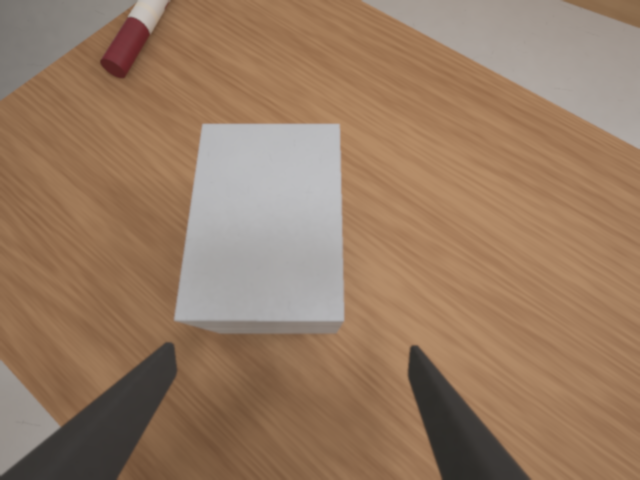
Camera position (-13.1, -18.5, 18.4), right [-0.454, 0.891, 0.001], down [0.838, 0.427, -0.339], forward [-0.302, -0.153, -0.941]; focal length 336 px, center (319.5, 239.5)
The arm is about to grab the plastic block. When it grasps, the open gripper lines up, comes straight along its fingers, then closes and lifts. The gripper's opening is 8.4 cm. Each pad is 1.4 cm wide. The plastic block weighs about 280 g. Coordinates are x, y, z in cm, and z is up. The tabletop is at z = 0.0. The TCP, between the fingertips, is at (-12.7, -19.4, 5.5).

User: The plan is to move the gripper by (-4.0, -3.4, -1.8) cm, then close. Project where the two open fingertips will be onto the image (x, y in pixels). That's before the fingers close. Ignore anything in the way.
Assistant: (181, 241) and (363, 243)

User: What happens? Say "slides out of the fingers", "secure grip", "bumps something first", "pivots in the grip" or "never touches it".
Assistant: secure grip

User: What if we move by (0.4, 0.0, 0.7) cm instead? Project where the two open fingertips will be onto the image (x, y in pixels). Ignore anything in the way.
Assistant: (160, 368) and (409, 371)

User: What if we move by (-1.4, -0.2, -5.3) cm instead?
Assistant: (229, 331) and (389, 333)

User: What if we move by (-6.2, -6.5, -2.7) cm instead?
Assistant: (163, 186) and (324, 188)

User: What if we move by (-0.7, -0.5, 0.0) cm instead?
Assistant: (176, 334) and (403, 337)

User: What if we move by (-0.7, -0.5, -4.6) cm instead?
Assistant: (213, 341) and (381, 343)

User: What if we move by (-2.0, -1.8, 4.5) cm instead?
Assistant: (96, 252) and (416, 255)

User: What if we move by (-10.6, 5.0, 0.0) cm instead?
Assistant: (413, 181) and (607, 184)
